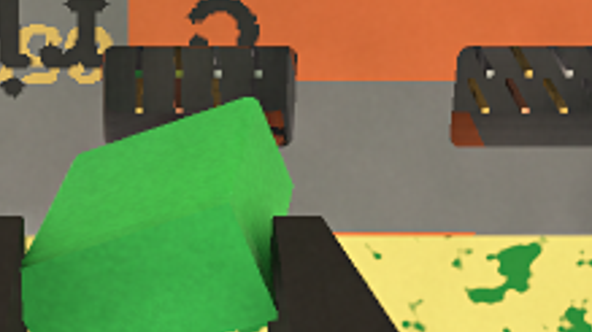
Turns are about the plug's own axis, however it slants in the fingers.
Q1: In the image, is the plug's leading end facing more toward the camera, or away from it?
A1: away

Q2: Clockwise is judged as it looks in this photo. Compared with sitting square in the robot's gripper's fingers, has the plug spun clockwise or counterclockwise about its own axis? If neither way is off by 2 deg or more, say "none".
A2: counterclockwise
